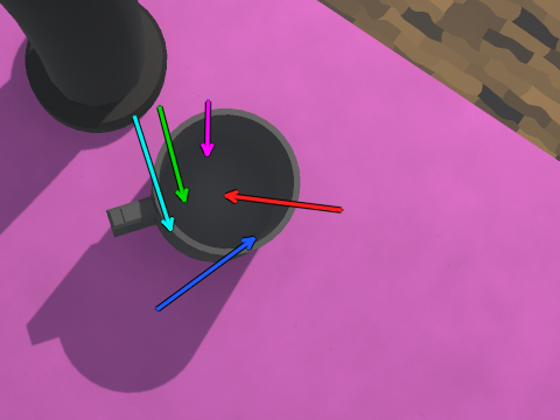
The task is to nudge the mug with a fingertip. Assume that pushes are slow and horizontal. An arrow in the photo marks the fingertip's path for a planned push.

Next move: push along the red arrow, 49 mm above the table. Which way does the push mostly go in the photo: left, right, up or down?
left

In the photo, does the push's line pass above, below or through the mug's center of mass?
Through it

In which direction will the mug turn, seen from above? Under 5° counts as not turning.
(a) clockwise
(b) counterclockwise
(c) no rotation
c
